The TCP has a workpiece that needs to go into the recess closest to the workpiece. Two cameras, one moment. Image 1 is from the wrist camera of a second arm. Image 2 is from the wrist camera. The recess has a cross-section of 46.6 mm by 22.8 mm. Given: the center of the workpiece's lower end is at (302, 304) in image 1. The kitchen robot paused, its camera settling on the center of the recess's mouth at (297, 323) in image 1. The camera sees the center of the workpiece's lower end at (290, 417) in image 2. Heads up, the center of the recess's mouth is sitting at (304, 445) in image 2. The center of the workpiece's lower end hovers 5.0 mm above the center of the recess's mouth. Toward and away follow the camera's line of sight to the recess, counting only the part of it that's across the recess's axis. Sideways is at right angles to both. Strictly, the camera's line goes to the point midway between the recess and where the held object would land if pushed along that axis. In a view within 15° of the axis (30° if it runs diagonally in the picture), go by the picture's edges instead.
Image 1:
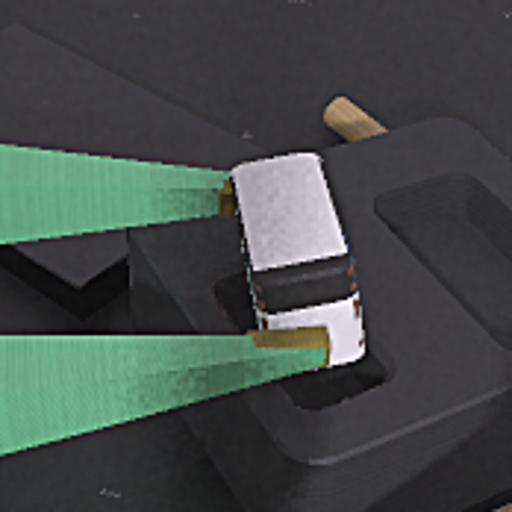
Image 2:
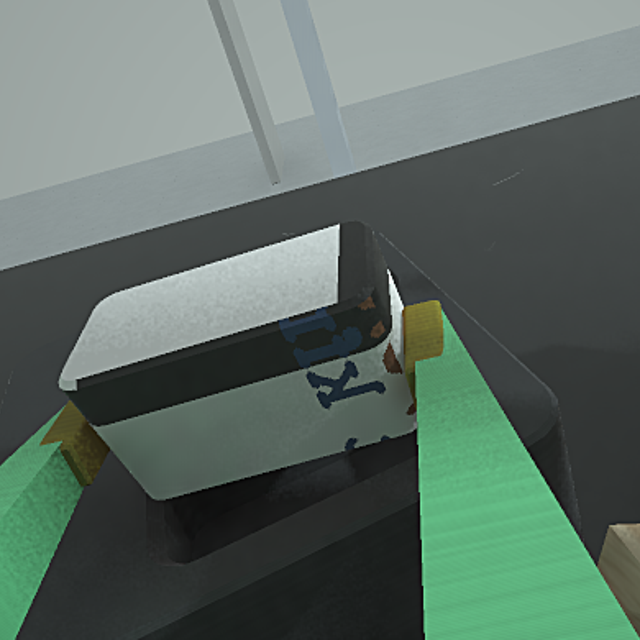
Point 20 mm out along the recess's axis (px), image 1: (300, 256)
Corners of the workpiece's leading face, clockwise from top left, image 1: (247, 255), (327, 240), (364, 359), (274, 377)
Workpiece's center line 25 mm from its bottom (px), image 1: (287, 214)
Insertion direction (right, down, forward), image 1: [-0.10, 0.83, 0.55]
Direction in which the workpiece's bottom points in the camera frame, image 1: [0.06, 0.85, 0.53]
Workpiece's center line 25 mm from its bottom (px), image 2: (220, 298)
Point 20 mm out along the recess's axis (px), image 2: (263, 342)
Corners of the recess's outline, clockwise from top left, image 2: (157, 466), (410, 356), (463, 423), (162, 565)
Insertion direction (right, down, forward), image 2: [0.24, 0.88, 0.41]
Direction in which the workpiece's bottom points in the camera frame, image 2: [0.29, 0.79, 0.53]
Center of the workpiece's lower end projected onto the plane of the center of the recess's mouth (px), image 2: (300, 441)
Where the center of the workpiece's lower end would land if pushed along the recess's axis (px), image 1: (301, 321)
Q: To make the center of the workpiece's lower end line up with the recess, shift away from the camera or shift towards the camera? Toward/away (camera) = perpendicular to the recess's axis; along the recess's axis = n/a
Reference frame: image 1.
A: Towards
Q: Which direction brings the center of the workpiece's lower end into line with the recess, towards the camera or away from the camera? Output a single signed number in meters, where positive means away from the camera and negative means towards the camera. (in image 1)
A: -0.0011
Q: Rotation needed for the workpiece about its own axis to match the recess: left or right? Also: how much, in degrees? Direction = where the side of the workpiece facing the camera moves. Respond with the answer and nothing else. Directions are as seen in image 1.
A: Right, 20°
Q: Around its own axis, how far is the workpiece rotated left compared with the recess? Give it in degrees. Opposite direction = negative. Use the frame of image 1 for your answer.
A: 20
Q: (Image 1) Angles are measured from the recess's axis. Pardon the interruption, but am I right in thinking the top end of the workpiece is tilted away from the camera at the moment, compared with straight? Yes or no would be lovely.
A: Yes
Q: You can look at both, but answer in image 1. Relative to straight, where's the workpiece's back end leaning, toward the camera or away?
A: It's leaning away from the camera.
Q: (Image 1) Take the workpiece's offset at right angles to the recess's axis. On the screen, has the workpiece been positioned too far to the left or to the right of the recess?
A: It has been positioned too far to the right.
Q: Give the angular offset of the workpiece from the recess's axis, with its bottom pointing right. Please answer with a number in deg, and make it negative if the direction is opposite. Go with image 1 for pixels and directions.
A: 9
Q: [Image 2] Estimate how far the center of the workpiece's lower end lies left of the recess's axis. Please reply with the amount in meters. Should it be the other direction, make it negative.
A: 0.0004
